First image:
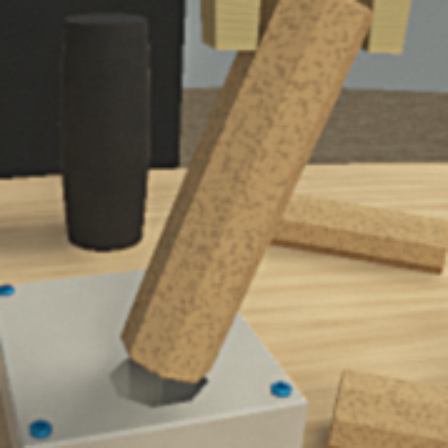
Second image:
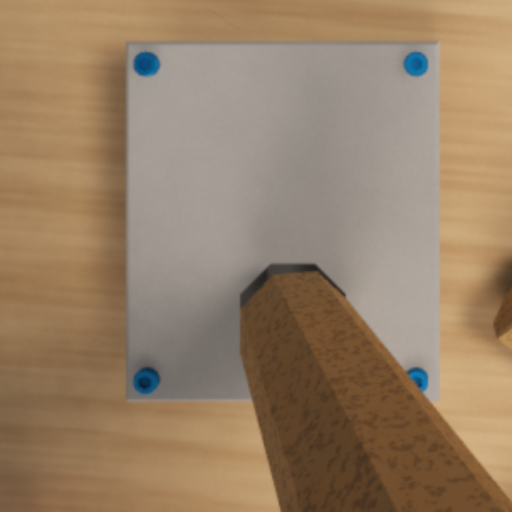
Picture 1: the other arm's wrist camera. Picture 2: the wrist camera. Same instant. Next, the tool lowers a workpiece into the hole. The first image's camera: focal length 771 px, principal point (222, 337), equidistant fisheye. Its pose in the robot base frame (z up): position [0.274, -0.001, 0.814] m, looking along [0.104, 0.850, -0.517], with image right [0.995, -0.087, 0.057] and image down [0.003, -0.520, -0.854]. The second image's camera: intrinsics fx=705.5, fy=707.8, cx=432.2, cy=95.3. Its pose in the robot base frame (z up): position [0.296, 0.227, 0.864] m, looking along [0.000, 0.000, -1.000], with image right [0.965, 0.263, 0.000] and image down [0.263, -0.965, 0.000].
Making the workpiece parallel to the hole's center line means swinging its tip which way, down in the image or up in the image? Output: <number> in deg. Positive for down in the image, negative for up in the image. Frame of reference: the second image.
1.0
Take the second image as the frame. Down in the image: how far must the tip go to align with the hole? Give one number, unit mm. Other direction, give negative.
0.2
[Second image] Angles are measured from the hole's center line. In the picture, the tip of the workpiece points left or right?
left
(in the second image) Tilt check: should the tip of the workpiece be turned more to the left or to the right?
right
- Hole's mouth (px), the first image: (158, 377)
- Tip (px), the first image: (164, 356)
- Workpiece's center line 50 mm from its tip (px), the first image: (239, 183)
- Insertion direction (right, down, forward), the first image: [-0.06, 0.85, 0.52]
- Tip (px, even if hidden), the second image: (294, 324)
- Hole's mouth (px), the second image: (292, 316)
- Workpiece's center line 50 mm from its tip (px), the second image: (345, 425)
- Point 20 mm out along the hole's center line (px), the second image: (273, 346)
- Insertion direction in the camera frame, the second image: [0.00, 0.00, 1.00]
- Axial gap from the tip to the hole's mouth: 6.5 mm
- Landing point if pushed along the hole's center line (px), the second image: (299, 315)
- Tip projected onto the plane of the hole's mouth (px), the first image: (164, 376)
